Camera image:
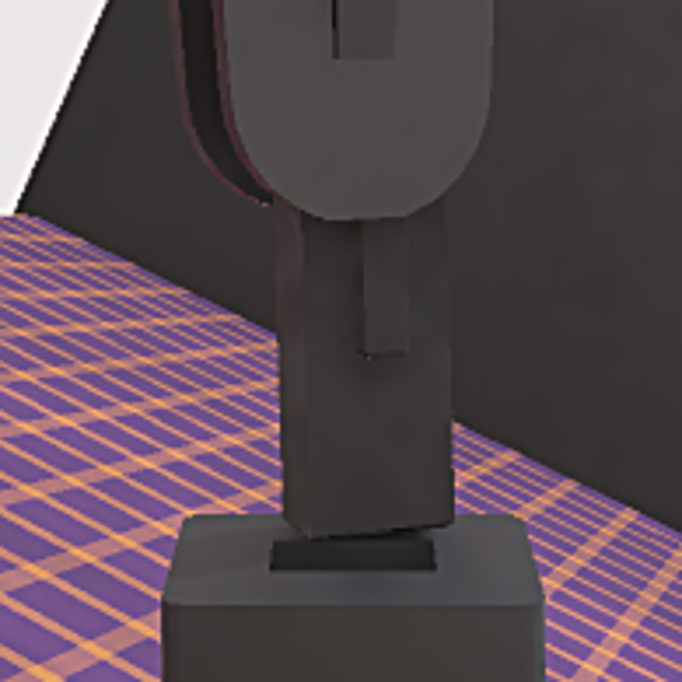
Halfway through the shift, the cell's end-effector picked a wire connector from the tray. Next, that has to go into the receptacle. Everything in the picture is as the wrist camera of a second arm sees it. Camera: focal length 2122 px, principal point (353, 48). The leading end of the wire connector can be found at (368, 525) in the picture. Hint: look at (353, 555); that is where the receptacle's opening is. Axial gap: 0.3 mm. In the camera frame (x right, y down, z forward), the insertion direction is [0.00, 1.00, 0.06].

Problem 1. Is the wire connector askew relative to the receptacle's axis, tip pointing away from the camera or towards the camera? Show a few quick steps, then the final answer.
If it were straight, the wire connector would be seen about 74° from end-on
It's seen about 77° from end-on
Its rear end leans 77 - 74 = 3° away from the camera, so its tip points towards the camera
Answer: towards

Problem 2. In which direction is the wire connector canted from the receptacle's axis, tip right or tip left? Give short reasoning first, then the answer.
Tip at (368, 525)
10 mm back along its center line: (362, 337)
If it were straight, that would be at (368, 339)
The difference has a component of 5.6 px left
At about 18.86 px/mm, that's 5.6 / 18.86 = 0.3 mm
Its rear end leans asin(0.3 / 10) = 2° that way, so its tip points right
Answer: right

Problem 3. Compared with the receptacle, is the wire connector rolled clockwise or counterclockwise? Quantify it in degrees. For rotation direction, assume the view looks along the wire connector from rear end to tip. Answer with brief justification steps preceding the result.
Across its tip, its midline runs from (296, 533) to (438, 517)
Matched to the receptacle, that would run from (293, 527) to (443, 523)
So it's rolled about 19° counterclockwise
Answer: counterclockwise, 19°

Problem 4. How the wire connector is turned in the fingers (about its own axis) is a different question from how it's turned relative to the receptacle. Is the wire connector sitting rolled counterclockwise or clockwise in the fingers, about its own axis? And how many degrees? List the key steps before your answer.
Across its tip, its midline runs from (296, 533) to (438, 517)
Square in the fingers, that would run from (296, 533) to (438, 517)
So it's rolled about 0°
Answer: 0°

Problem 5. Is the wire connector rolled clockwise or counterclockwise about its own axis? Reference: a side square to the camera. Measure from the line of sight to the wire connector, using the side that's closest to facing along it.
counterclockwise

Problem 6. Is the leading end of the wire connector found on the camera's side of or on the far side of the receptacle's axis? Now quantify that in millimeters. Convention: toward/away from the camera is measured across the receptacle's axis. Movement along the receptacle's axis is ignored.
far side, 4.4 mm

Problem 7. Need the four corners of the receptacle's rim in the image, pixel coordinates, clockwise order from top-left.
(273, 540), (433, 540), (437, 571), (269, 571)

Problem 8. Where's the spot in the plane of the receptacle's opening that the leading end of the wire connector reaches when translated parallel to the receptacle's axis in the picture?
(368, 531)
